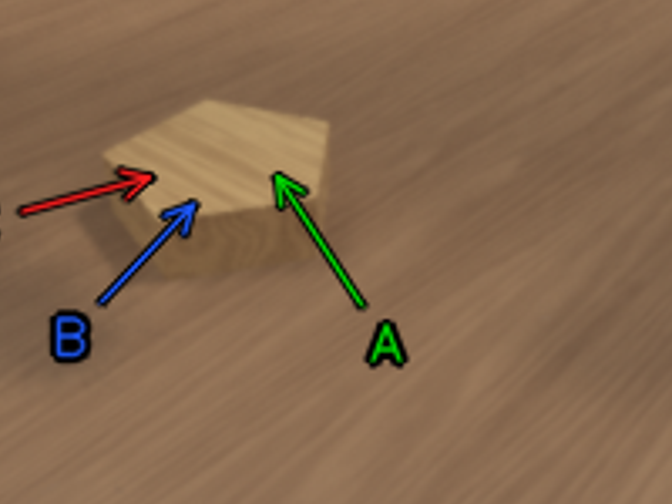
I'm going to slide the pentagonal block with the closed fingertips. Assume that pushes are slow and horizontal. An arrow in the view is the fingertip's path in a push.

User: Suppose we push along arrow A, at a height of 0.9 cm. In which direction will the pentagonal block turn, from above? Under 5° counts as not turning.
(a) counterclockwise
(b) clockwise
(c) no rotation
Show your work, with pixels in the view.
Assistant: The push goes from (361, 305) to (277, 176).
In the view, it goes mostly up.
The center of mass is at (225, 184). Projected to the push's height, it's at (226, 188).
The push's line passes right of the center of mass.
Pushing up, right of the center of mass, turns it counterclockwise.
Answer: a
